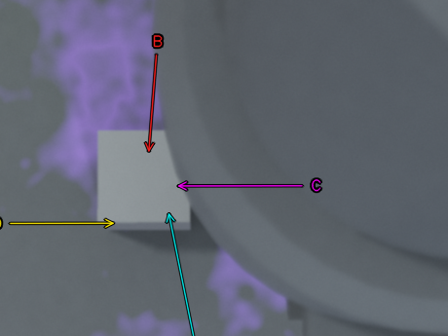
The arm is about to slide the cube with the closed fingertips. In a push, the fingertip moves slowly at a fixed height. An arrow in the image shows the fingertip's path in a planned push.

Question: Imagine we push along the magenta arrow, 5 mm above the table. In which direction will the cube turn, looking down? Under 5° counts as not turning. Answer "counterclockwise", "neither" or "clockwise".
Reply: neither
